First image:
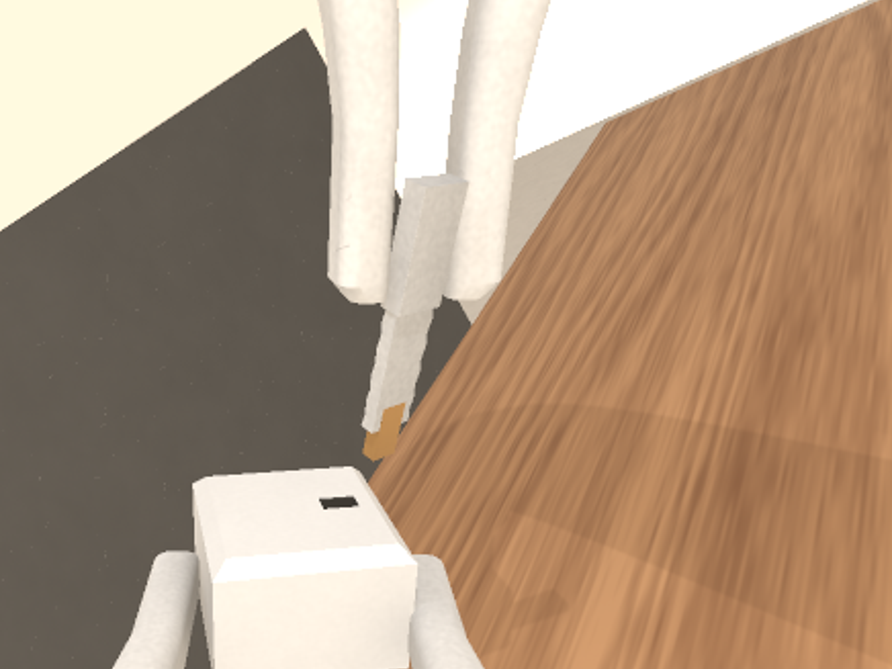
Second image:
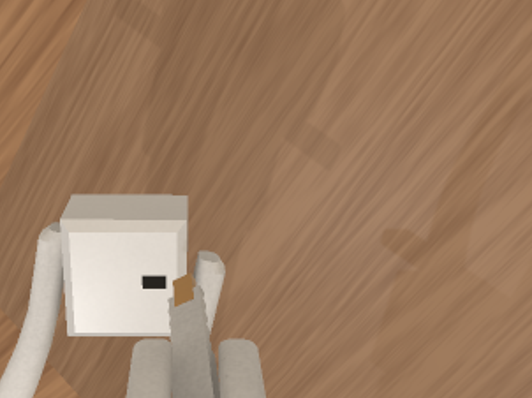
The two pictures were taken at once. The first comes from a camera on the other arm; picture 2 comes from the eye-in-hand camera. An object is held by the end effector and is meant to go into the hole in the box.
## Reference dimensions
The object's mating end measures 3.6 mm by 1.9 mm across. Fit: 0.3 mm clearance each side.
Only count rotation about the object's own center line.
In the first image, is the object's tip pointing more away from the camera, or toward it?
away

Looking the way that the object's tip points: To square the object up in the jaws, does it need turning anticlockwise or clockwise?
clockwise

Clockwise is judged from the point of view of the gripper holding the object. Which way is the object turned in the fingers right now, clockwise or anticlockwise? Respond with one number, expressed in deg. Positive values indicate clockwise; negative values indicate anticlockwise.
-27
